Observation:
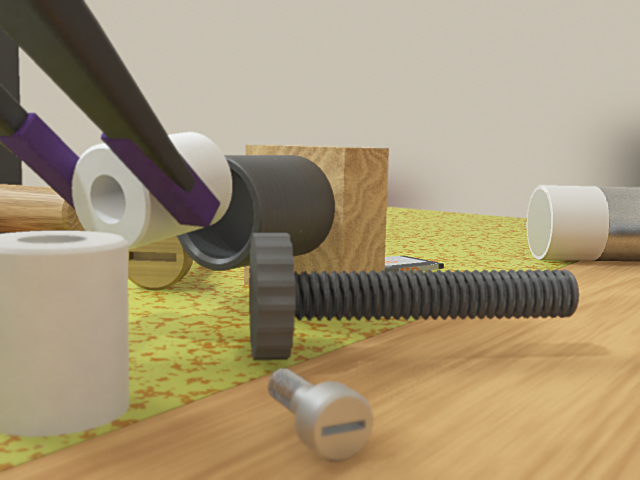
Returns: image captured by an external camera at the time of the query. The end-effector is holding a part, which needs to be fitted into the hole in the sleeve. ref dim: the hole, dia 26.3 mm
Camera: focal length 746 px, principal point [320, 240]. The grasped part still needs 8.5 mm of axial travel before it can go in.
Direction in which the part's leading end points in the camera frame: [0.52, -0.21, 0.83]
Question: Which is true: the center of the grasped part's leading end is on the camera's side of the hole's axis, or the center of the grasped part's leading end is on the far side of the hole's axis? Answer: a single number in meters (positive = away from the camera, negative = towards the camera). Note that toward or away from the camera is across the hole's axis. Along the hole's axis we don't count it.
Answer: -0.0011
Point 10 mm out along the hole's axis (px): [190, 216]
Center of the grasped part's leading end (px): [194, 180]
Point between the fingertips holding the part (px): [146, 209]
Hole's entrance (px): [214, 213]
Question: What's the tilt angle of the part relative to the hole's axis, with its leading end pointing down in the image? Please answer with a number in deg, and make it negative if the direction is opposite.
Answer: -7
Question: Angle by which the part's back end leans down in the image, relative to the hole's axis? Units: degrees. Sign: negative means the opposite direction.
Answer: 7
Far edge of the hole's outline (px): [179, 215]
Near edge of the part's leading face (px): [231, 177]
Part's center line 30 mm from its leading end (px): [111, 198]
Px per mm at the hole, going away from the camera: 2.7
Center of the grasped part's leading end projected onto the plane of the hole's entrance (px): [214, 179]
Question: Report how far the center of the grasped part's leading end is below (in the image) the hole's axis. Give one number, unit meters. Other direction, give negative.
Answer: -0.0096
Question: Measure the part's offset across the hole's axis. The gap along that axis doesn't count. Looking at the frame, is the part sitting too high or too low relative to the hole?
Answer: Too high
